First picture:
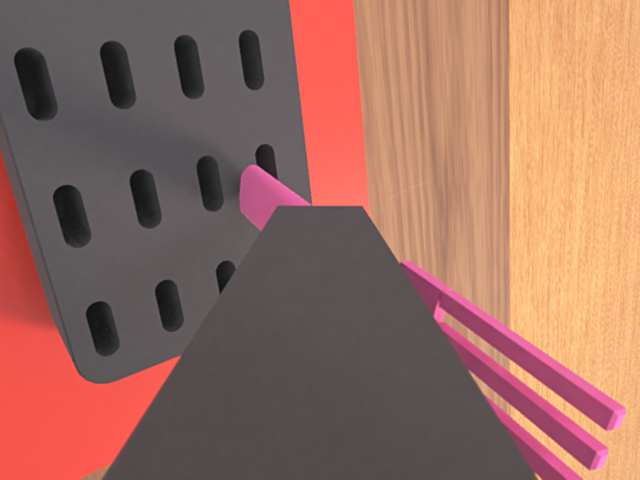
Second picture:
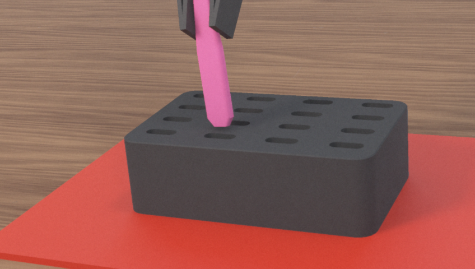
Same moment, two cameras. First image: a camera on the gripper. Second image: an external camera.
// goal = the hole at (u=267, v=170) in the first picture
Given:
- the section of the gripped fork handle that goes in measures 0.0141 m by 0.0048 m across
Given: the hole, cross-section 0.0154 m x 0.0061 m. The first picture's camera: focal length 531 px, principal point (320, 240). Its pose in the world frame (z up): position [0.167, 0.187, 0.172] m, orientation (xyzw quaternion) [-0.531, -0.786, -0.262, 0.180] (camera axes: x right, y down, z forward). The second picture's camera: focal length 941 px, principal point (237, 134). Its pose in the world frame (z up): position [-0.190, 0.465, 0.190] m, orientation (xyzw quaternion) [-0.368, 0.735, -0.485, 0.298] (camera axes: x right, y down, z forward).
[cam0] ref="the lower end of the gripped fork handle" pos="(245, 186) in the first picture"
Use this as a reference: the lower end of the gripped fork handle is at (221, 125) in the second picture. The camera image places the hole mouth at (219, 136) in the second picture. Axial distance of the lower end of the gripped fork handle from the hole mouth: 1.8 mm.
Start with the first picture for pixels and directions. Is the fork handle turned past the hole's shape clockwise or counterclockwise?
clockwise

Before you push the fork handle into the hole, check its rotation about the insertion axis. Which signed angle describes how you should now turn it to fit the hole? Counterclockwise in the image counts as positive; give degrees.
+12°

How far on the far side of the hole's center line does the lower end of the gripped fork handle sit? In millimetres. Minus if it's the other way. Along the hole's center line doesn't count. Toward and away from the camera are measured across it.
-6.4

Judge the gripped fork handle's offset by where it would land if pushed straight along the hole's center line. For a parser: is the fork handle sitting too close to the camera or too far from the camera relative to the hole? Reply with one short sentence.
It is too close to the camera.

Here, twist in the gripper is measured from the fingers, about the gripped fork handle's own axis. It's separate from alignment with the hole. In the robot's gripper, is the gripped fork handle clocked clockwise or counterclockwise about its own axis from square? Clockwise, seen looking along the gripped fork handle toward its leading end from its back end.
clockwise

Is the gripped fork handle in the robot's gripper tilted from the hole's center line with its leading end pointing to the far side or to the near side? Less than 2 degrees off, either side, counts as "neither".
far side

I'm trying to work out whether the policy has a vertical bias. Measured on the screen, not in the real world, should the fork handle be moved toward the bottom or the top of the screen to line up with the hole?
Top

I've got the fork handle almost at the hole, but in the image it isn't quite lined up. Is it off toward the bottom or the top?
bottom

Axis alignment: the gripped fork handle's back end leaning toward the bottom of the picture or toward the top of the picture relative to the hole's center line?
down

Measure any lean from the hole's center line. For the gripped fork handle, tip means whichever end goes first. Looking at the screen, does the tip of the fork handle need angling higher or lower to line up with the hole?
Lower
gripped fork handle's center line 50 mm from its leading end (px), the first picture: (332, 260)
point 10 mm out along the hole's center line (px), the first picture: (285, 175)
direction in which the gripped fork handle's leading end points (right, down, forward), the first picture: [-0.46, -0.38, 0.81]
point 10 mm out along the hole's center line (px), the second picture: (217, 115)
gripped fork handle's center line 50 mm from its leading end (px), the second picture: (204, 18)
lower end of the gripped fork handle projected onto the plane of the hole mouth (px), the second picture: (222, 129)
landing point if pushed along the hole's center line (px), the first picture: (242, 185)
